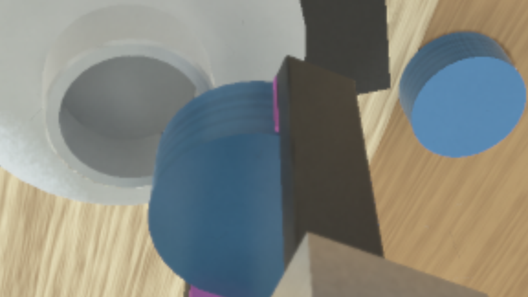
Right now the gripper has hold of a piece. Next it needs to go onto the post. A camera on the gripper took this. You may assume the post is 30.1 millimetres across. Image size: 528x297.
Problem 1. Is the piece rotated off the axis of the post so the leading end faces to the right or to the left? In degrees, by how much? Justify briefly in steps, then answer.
Leading end at (257, 167)
10 mm back along its center line: (256, 202)
If it were straight, that would be at (266, 202)
The difference has a component of 9.7 px to the left
At about 5.94 px/mm, that's 9.7 / 5.94 = 1.6 mm
Its tail end leans asin(1.6 / 10) = 9° that way, so its leading end points to the right
So: Right, 9°
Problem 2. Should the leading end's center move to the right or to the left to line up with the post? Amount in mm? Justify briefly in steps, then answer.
Leading end at (257, 167), post at (132, 119)
Gap along the axis ≈ 4.4 mm
Pushed straight on, it lands at (253, 153)
Its miss has a component of 113.0 px to the right
Scale that way ≈ 5.72 px/mm
Offset = 113.0 / 5.72 = 19.8 mm
So: Left, 19.8 mm
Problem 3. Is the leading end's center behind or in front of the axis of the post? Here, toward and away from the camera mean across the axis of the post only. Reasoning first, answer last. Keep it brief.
Leading end at (257, 167), post at (132, 119)
Gap along the axis ≈ 4.4 mm
Pushed straight on, it lands at (253, 153)
Its miss has a component of 54.7 px away from the viewer
Scale that way ≈ 4.76 px/mm
Offset = 54.7 / 4.76 = 11.5 mm
So: Behind
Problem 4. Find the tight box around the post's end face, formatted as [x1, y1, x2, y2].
[46, 44, 216, 187]
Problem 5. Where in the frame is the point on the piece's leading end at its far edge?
(267, 244)
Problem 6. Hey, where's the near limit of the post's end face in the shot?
(115, 45)
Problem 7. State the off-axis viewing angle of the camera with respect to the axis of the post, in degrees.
33°
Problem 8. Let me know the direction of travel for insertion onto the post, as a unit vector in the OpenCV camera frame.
[-0.15, -0.63, 0.76]
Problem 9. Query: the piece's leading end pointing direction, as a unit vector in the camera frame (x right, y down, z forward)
[0.02, -0.64, 0.77]
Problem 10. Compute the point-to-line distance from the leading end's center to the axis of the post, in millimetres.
22.9 mm
